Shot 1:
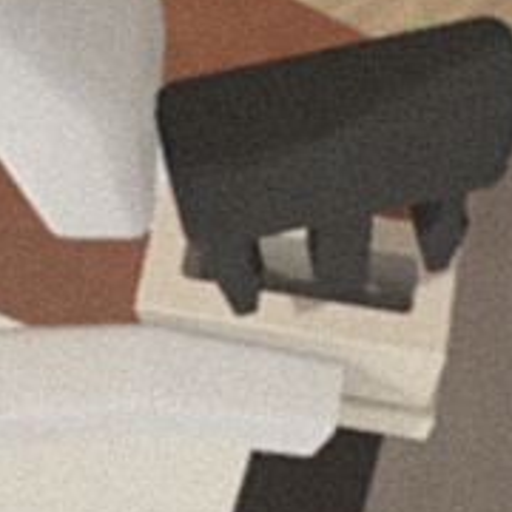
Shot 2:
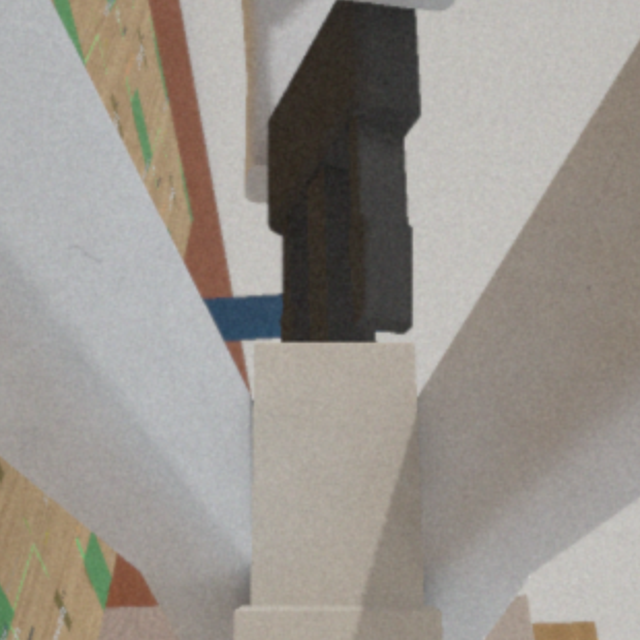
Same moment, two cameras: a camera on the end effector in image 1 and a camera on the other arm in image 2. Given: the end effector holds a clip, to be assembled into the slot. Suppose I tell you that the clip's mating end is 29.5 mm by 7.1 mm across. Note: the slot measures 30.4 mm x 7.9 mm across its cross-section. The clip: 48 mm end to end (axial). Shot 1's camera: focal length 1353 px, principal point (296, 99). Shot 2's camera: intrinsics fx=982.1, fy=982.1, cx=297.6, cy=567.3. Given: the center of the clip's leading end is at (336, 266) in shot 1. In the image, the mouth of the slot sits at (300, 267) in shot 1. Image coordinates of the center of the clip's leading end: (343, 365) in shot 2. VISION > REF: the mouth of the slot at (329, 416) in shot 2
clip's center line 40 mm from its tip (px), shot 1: (340, 130)
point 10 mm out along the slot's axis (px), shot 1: (300, 242)
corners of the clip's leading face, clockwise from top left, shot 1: (222, 263), (434, 215), (450, 269), (234, 318)
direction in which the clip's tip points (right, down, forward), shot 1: [0.02, 0.43, 0.90]
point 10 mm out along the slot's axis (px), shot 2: (328, 345)
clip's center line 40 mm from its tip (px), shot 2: (336, 110)
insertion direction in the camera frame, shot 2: [0.00, 0.96, -0.26]
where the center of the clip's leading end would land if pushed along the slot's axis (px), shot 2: (344, 431)
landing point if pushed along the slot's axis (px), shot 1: (334, 289)

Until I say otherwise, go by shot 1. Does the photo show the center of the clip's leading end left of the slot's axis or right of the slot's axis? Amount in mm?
right, 4.5 mm

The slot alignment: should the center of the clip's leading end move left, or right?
left

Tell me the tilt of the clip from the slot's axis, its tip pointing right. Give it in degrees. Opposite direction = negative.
1

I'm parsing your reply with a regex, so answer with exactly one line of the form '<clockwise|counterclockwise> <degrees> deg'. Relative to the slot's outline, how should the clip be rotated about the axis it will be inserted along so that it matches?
clockwise 23 deg

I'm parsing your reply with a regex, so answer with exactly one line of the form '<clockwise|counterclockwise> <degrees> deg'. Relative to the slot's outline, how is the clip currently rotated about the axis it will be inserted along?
counterclockwise 23 deg

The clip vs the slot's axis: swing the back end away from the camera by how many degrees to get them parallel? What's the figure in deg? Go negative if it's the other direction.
-1

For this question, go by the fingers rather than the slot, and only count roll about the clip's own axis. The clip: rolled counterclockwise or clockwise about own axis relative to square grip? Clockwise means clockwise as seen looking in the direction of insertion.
counterclockwise

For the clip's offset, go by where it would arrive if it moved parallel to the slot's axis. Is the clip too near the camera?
Yes

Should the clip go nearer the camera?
No
